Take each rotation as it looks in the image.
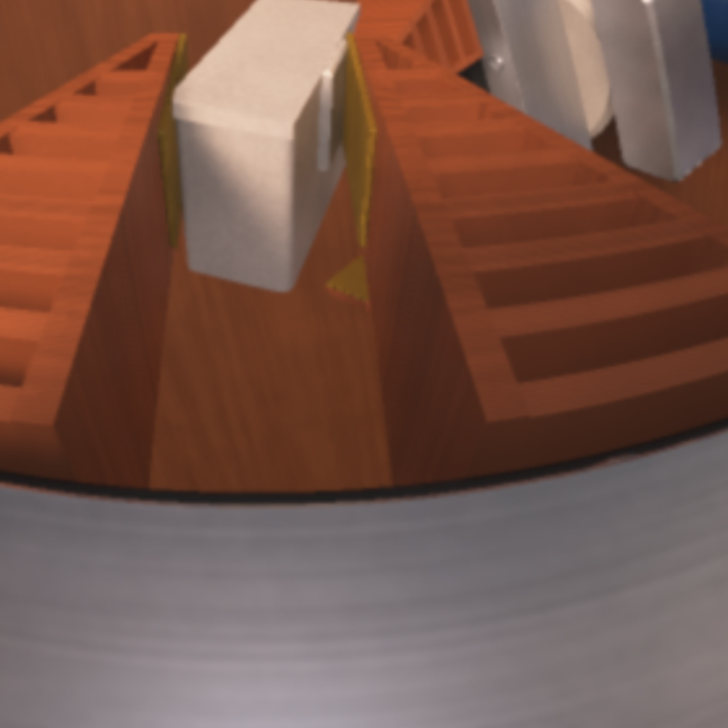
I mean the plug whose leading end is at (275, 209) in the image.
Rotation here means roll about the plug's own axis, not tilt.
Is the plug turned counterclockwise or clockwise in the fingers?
clockwise
